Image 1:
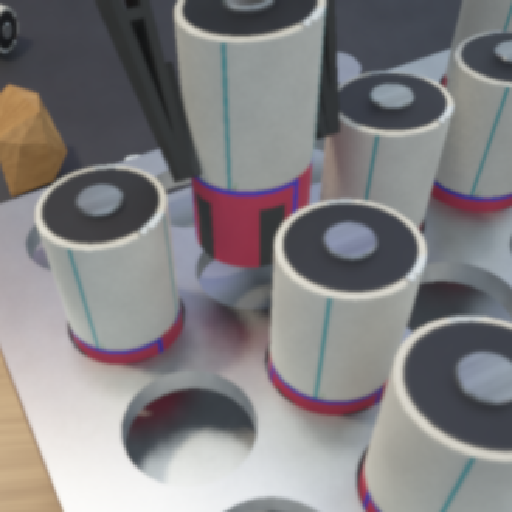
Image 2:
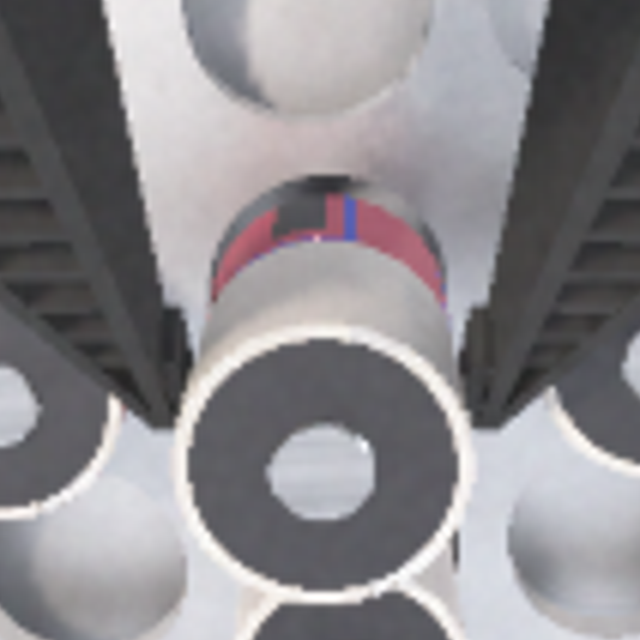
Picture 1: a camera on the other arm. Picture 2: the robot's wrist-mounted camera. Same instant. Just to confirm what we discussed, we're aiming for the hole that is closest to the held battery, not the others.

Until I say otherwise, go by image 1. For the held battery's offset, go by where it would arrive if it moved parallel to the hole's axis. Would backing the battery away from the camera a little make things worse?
Yes

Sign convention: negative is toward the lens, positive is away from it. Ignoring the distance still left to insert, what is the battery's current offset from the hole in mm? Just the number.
1.0
